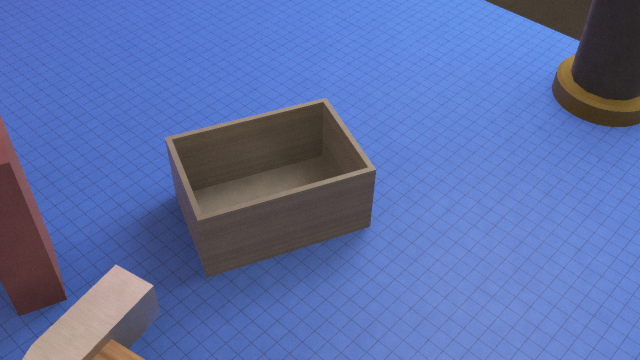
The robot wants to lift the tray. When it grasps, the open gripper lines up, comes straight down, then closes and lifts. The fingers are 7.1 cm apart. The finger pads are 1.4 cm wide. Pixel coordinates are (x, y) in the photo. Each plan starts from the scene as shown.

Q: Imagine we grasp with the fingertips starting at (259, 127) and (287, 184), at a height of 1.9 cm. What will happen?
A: It's held firmly, and lifts cleanly.

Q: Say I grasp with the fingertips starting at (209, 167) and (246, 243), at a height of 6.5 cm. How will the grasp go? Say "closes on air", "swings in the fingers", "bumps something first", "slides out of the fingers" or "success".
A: closes on air

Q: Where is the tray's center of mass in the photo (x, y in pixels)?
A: (270, 189)

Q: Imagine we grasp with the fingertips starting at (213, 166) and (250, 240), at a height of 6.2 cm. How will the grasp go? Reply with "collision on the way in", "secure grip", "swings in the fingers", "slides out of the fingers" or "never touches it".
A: never touches it

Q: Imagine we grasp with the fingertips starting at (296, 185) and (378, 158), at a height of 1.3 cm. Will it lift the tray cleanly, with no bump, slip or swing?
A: Yes.

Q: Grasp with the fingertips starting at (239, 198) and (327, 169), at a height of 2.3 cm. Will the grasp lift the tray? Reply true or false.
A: false

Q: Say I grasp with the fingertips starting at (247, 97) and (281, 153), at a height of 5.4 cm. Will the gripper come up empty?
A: No

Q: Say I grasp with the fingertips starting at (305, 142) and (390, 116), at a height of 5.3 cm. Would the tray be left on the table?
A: No.

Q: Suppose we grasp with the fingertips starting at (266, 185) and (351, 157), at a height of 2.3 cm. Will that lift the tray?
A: Yes.

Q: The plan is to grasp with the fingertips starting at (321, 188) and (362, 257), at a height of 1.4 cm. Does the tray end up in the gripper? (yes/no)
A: yes
